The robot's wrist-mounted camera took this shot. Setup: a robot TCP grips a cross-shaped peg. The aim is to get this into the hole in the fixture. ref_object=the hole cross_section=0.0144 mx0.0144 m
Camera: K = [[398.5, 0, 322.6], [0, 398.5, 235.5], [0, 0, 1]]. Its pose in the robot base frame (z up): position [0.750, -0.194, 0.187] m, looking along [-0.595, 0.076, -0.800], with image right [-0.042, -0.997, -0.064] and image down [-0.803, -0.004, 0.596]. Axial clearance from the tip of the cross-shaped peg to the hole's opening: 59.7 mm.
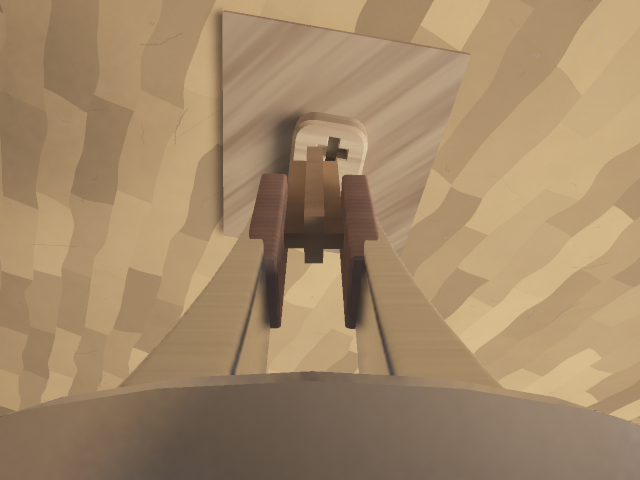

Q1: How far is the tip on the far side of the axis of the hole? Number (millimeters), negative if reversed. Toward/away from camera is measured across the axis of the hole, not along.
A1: -22
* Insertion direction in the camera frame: [0.06, -0.60, 0.80]
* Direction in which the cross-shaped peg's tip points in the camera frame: [-0.01, -0.60, 0.80]
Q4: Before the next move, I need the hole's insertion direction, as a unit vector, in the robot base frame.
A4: [0.00, 0.00, -1.00]
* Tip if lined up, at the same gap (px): (323, 226)
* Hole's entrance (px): (331, 152)
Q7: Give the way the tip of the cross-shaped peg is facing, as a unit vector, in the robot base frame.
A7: [0.01, 0.08, -1.00]
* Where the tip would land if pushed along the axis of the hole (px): (325, 104)
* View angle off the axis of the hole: 25.0°
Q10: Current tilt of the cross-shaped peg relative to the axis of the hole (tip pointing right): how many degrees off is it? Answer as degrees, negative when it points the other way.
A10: -4.4
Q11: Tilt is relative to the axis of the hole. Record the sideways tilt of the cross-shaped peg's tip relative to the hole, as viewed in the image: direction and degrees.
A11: Left, 4.4°
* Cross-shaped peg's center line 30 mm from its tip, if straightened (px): (304, 222)
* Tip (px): (314, 167)
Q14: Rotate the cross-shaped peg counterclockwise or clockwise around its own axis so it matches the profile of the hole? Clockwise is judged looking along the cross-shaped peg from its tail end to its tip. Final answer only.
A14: Clockwise
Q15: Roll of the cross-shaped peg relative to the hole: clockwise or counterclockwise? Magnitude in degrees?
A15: Counterclockwise, 7.1°
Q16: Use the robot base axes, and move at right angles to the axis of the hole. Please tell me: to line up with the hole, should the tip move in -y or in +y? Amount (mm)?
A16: -y, 2 mm
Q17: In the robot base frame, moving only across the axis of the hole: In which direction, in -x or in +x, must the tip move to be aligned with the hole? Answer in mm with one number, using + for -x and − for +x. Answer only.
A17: 23
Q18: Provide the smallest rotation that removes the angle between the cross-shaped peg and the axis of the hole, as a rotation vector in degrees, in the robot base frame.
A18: [-4, 0, 0]
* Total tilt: 4.4°
